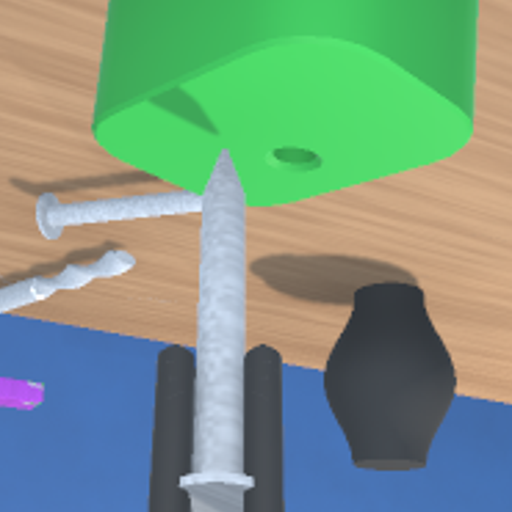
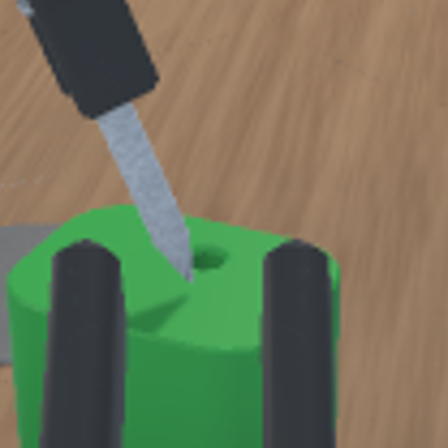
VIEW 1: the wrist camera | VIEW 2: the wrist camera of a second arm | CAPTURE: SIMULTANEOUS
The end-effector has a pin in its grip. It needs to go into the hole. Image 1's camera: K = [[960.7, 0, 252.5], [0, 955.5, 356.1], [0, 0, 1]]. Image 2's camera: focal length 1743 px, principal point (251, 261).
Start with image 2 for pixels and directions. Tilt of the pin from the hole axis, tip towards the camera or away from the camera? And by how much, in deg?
1 deg away
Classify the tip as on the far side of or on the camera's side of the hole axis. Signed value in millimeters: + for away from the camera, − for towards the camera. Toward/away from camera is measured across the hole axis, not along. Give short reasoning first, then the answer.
Image 2: tip at (191, 281), hole at (204, 257)
Image 1: tip at (224, 150), hole at (293, 160)
Let g be the gap along the axis, d the offset away from image 2's camera, and s the offset to the right in image 2
s ≈ -1.9 mm
In image 2 it looks -3.3 mm out along the axis: 0.87 g + 0.49 d = -3.3
In image 1 it looks -8.4 mm across the axis (right is positive): 0.95 d - 0.32 s = -8.4
Solving: g = 1.5 mm, d = -9.5 mm
So: -9.5
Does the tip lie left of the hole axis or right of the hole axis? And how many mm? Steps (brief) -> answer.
Tip at (191, 281), hole at (204, 257)
Gap along the axis ≈ 1.6 mm
Pushed straight in, it lands at (191, 291)
Its miss has a component of 13.4 px left
Scale that way ≈ 7.15 px/mm
Offset = 13.4 / 7.15 = 1.9 mm
So: 1.9 mm left
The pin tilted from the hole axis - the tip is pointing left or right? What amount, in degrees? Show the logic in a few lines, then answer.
Tip at (191, 281)
20 mm back along its center line: (137, 161)
If it were straight, that would be at (188, 151)
The difference has a component of 51.4 px left
At about 7.61 px/mm, that's 51.4 / 7.61 = 6.8 mm
Its tail end leans asin(6.8 / 20) = 20° that way, so its tip points right
So: 20 deg right
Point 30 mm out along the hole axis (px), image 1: (273, 390)
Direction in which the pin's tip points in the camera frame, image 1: [0.00, -0.85, 0.52]
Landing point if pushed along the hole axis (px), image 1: (226, 138)
